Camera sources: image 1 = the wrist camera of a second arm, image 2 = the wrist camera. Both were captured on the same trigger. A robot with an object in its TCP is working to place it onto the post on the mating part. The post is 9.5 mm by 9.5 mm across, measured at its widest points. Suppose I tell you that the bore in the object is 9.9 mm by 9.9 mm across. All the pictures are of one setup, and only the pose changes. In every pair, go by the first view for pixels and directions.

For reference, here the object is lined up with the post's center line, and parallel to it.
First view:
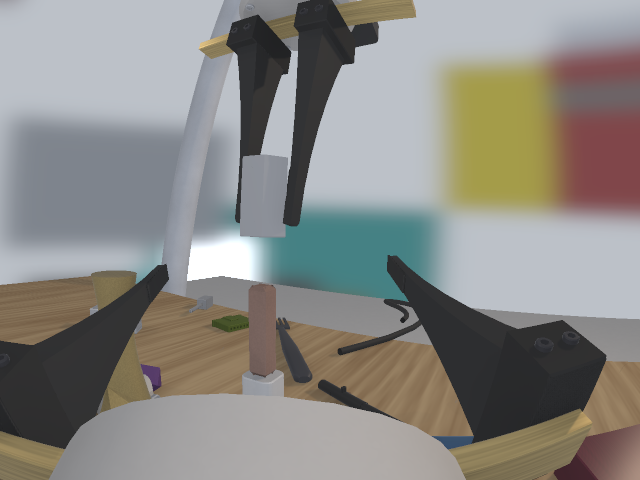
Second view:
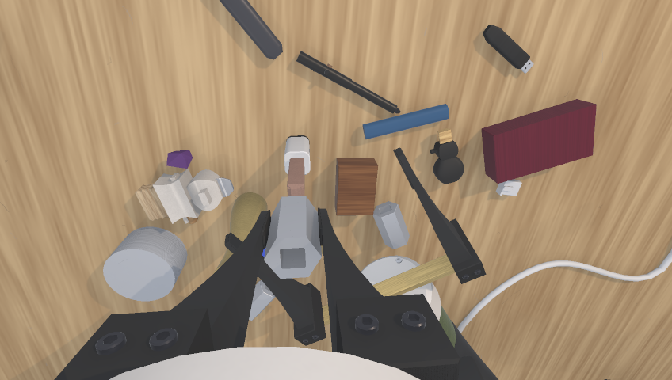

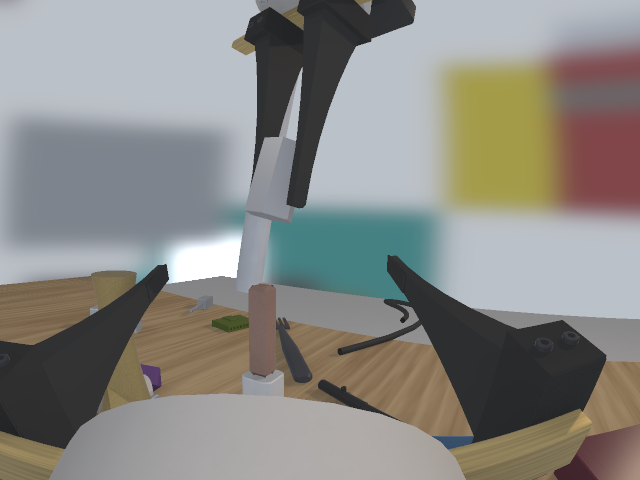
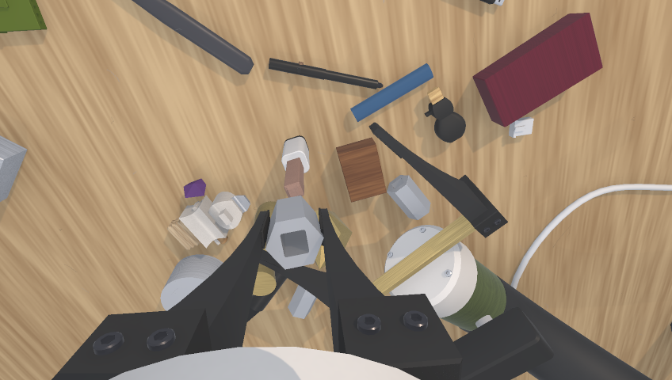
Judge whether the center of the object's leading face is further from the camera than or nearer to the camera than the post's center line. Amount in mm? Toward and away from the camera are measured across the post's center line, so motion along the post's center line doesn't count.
further, 1.1 mm
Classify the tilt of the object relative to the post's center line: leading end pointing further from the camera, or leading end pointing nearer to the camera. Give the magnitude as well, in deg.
nearer, 5.7 degrees
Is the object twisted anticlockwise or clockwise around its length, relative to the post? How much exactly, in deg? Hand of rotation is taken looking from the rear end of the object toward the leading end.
clockwise, 10.0 degrees
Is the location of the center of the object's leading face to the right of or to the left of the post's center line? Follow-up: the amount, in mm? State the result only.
right, 1.9 mm
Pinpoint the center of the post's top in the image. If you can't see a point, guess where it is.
(262, 285)
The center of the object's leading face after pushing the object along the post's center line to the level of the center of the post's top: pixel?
(266, 284)
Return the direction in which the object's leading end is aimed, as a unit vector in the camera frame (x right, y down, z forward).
[-0.23, 0.97, -0.08]
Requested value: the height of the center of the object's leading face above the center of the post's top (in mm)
30.9 mm

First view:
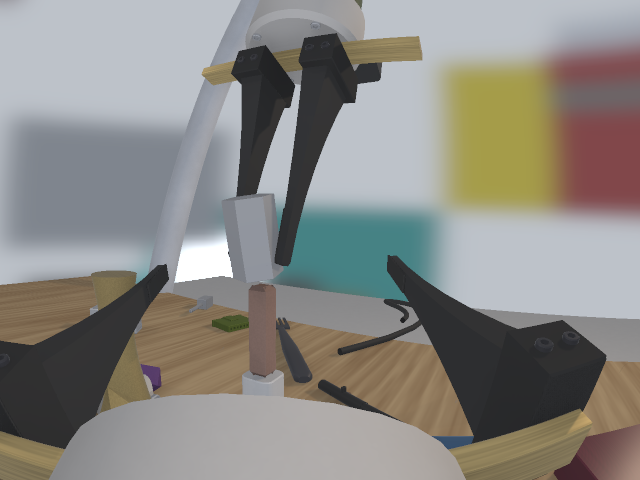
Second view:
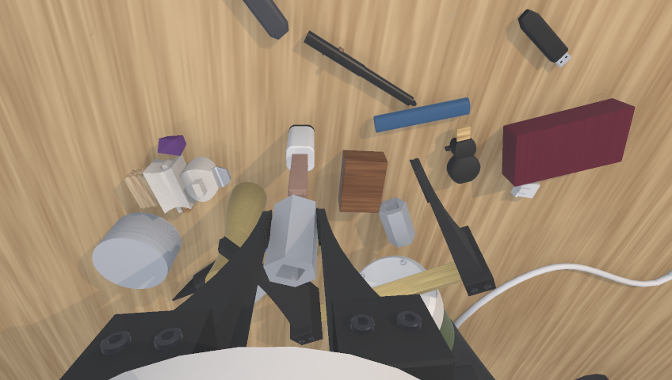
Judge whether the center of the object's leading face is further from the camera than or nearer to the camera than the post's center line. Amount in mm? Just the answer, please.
nearer, 2.5 mm
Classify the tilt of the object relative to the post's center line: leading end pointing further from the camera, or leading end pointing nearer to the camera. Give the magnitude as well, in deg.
further, 8.6 degrees
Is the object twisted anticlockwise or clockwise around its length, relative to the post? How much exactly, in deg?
clockwise, 22.1 degrees
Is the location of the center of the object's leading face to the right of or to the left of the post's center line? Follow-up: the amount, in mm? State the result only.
left, 1.8 mm
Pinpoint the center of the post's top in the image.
(262, 285)
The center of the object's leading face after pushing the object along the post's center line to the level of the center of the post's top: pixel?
(258, 286)
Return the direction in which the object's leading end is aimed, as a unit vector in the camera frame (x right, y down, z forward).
[0.10, 0.97, 0.22]
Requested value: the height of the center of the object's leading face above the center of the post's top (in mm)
5.2 mm

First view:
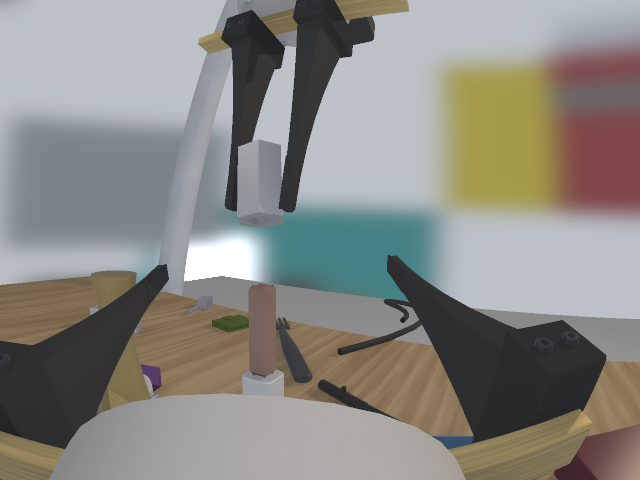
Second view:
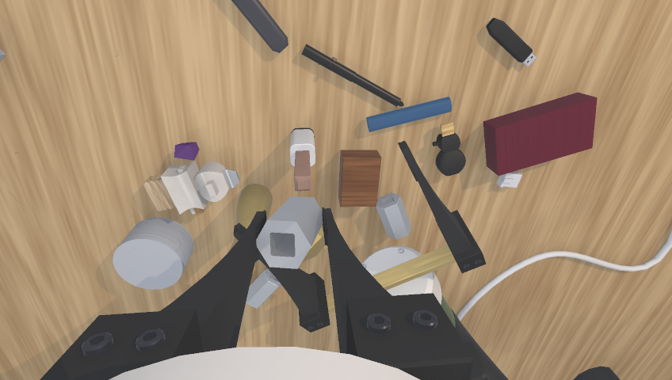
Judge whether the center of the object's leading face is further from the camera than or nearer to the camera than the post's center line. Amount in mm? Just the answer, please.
nearer, 1.9 mm
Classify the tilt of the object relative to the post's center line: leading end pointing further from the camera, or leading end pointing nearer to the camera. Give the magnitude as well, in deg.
nearer, 18.2 degrees
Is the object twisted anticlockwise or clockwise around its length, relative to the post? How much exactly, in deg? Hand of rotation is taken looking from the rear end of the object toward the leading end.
0.0 degrees
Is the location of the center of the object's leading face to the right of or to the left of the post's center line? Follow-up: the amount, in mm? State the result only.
left, 1.2 mm
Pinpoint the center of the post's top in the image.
(262, 285)
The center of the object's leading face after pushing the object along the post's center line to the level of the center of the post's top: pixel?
(259, 285)
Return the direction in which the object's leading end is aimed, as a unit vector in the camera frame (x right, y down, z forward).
[0.07, 0.96, -0.25]
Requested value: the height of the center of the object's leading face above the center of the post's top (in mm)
29.2 mm

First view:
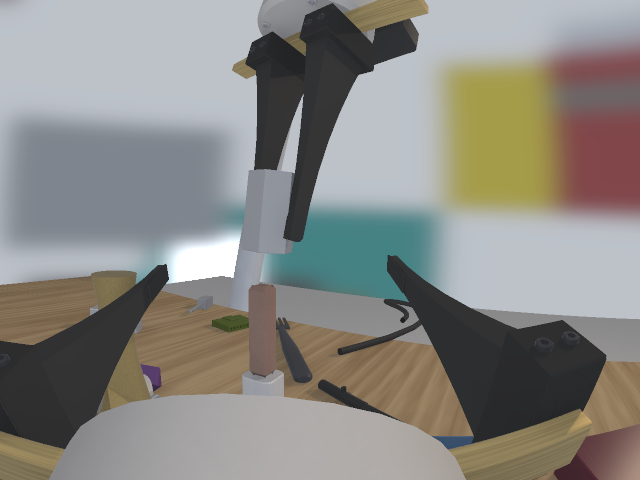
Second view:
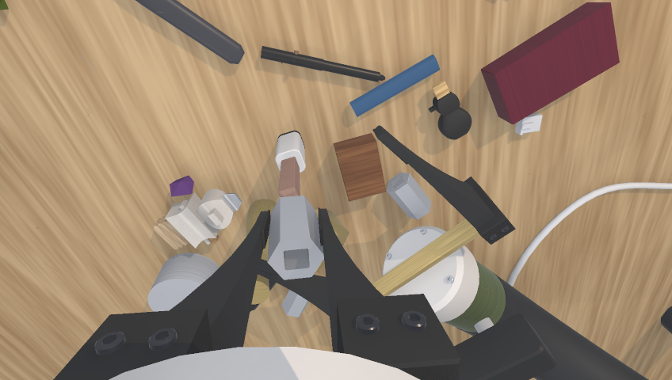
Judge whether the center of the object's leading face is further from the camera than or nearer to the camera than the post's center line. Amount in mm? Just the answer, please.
nearer, 1.4 mm
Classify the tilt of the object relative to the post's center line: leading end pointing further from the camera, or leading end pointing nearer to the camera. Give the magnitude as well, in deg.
further, 0.8 degrees
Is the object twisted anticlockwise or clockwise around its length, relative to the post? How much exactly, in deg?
clockwise, 16.3 degrees
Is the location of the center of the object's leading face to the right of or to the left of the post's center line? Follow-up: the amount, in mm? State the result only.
right, 1.9 mm
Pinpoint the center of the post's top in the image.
(262, 285)
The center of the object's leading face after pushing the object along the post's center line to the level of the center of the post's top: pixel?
(266, 285)
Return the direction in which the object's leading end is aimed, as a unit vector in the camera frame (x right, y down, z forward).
[-0.09, 0.99, 0.05]
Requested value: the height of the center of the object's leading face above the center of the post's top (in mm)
15.8 mm

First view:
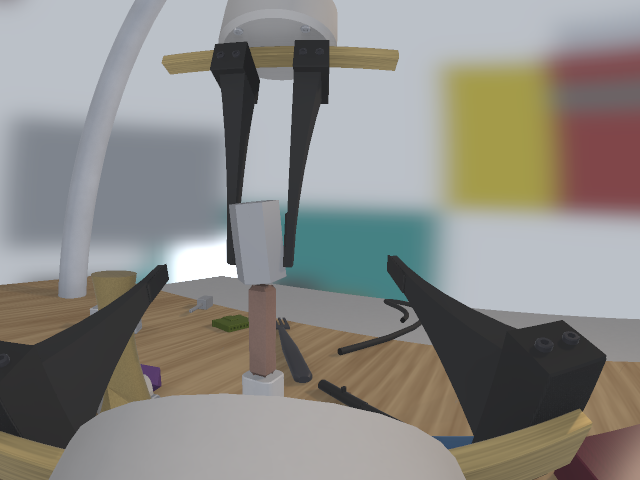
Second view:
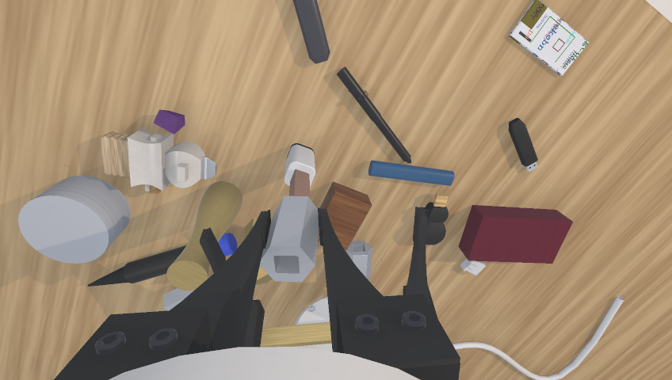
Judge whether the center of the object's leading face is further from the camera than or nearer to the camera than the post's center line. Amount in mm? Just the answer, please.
further, 1.7 mm
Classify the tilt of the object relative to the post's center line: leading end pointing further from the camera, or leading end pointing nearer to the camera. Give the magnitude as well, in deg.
further, 5.3 degrees
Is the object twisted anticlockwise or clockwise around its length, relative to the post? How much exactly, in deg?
anticlockwise, 22.9 degrees
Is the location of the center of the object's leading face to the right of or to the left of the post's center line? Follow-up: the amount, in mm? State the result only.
left, 0.3 mm
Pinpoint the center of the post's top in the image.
(262, 285)
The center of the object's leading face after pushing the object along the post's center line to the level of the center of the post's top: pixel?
(261, 284)
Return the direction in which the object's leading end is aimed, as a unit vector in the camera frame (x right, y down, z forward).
[0.08, 0.98, 0.16]
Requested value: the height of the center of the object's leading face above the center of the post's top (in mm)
2.8 mm
